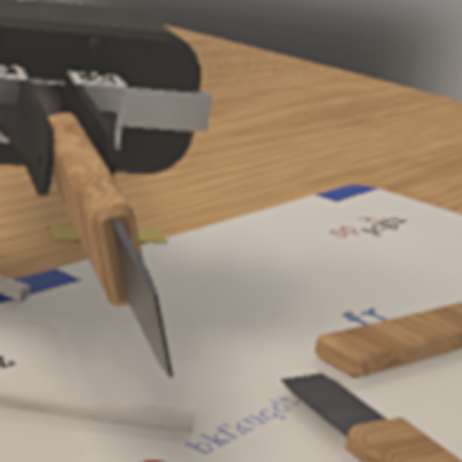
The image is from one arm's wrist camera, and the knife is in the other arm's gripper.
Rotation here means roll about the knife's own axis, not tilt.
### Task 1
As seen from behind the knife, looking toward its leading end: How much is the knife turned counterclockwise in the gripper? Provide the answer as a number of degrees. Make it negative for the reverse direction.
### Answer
-18
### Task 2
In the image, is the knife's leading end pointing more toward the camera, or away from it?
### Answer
toward
